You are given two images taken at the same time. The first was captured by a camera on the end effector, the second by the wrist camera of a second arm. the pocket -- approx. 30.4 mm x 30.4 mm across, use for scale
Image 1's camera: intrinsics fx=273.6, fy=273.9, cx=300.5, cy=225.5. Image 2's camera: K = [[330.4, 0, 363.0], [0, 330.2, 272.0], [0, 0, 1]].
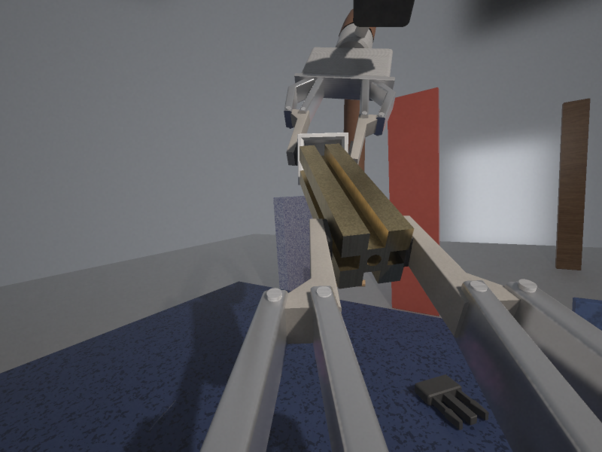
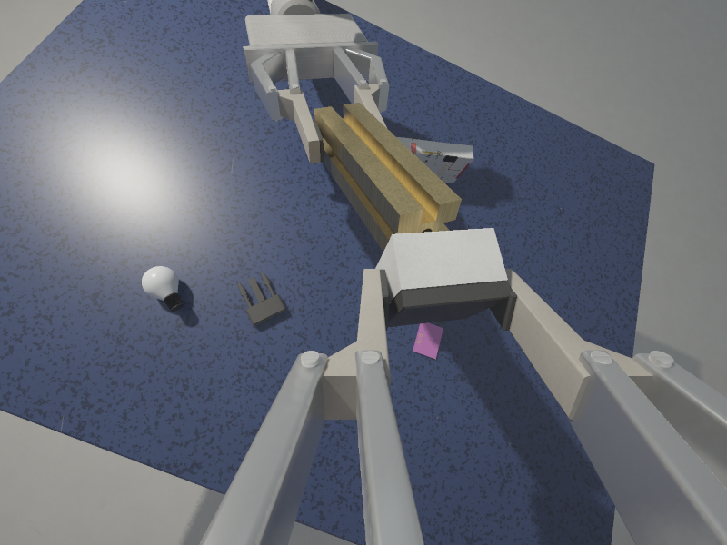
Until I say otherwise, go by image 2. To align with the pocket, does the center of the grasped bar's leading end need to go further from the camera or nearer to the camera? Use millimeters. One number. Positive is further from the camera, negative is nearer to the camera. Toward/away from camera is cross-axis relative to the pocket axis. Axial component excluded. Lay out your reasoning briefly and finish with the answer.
Tip at [425, 234], pocket at [427, 251]
Gap along the axis ≈ 9.7 mm
Pushed straight in, it lands at [429, 254]
Its miss has a component of 3.6 px further from the camera
Scale that way ≈ 0.76 px/mm
Offset = 3.6 / 0.76 = 4.7 mm
Final answer: -4.7
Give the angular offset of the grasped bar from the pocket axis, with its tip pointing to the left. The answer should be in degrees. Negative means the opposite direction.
-22
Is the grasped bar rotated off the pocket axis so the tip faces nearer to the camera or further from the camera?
Nearer
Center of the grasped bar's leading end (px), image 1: [319, 164]
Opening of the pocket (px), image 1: [322, 159]
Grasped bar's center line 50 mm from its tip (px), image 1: [336, 194]
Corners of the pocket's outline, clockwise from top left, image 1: [303, 140], [342, 139], [341, 178], [303, 178]
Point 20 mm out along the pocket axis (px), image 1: [321, 157]
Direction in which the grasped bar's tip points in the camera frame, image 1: [-0.16, -0.56, 0.82]
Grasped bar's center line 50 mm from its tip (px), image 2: [378, 177]
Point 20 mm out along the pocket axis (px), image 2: [419, 209]
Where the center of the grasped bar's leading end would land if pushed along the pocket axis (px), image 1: [319, 164]
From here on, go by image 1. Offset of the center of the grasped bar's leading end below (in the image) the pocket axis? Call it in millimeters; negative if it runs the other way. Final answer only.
4.2
